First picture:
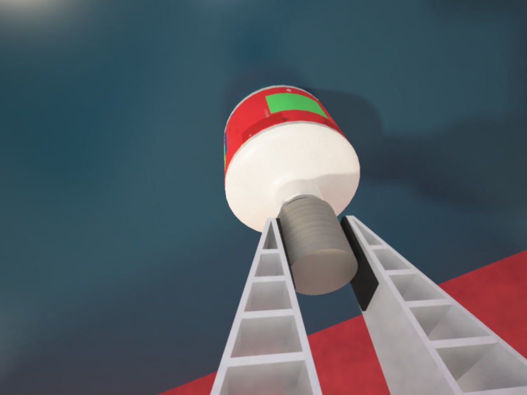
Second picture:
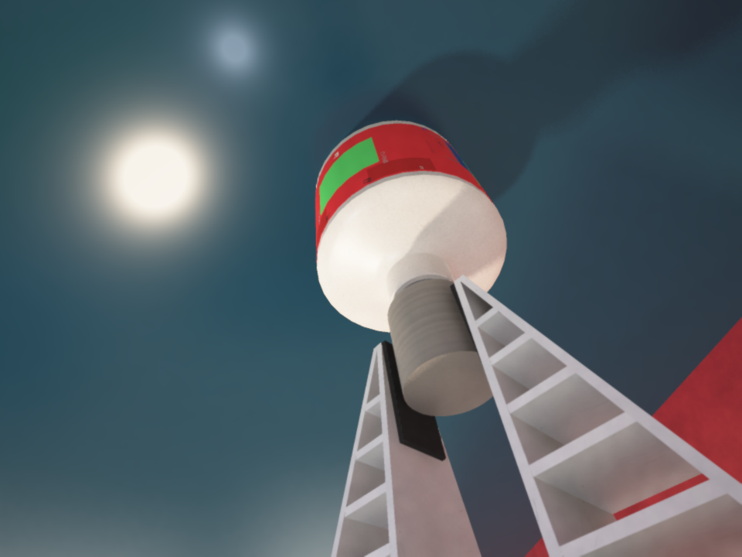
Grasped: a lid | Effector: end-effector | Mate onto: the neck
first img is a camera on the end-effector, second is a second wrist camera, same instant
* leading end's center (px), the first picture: (304, 220)
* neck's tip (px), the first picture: (302, 213)
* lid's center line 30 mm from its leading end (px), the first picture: (322, 273)
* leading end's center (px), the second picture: (429, 311)
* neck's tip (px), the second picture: (425, 301)
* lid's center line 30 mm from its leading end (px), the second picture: (453, 385)
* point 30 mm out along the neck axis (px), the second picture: (447, 370)
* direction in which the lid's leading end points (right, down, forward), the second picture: [-0.11, -0.61, 0.78]
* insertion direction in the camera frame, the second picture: [-0.11, -0.61, 0.78]
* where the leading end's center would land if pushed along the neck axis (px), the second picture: (425, 300)
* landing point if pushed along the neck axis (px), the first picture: (302, 213)
